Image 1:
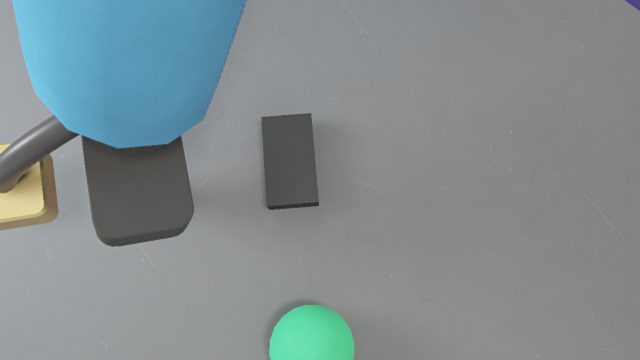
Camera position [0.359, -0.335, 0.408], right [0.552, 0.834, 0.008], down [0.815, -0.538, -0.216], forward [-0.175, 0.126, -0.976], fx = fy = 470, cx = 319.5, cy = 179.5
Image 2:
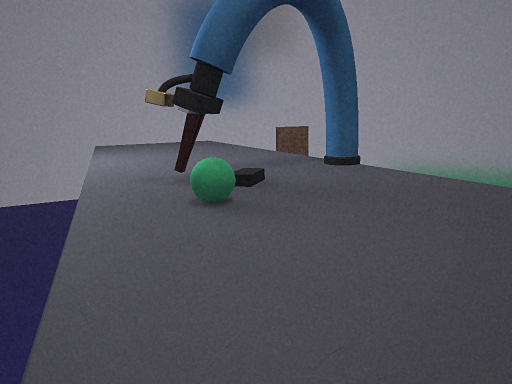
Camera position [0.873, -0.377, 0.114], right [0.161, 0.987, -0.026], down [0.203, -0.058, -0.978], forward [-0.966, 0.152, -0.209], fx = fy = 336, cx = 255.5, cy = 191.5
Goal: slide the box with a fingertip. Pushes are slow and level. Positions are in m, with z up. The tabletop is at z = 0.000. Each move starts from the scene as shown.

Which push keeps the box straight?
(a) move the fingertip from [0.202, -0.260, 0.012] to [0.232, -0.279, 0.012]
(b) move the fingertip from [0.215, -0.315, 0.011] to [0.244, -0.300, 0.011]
(a)
